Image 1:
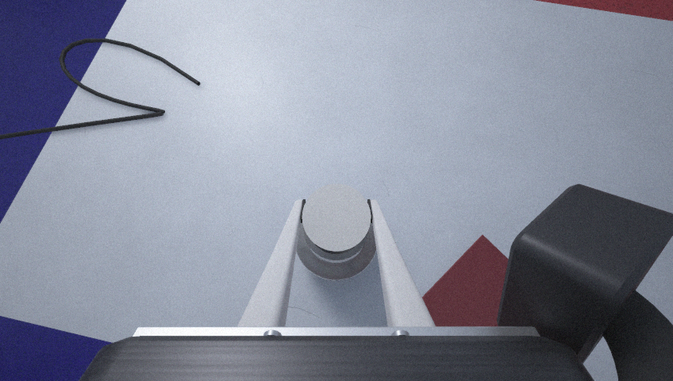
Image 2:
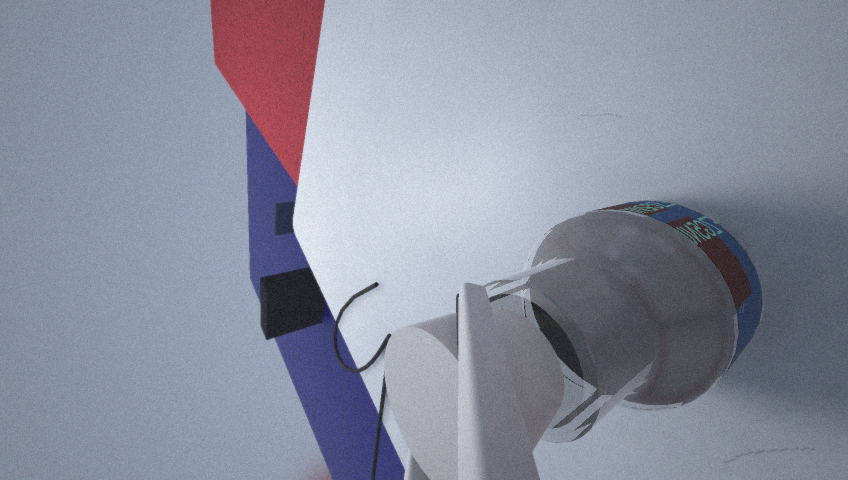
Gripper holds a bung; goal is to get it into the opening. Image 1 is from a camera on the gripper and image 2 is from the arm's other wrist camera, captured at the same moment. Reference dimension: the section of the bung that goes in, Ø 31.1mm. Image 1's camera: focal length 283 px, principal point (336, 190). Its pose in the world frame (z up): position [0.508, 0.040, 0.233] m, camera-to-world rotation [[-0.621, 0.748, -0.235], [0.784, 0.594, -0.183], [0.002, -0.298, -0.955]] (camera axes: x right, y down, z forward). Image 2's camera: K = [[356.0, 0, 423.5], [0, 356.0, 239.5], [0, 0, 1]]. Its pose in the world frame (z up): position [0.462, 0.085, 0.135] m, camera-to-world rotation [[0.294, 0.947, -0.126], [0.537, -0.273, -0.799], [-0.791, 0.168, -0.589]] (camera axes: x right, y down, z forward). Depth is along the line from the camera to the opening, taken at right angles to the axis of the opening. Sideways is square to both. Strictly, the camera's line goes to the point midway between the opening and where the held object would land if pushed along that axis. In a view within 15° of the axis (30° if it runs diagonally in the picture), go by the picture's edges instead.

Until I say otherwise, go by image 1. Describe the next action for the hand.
It's lined up and straight, so slide it straight in.
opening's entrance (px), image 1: (336, 225)
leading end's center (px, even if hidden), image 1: (336, 225)
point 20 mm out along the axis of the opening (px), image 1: (336, 218)
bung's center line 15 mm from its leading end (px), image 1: (336, 220)
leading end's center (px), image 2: (513, 363)
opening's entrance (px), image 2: (519, 359)
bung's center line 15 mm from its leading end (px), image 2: (466, 390)
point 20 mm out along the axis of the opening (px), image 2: (456, 396)
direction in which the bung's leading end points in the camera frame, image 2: [0.79, -0.17, 0.59]
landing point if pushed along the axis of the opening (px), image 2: (519, 359)
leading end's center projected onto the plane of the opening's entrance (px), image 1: (336, 226)
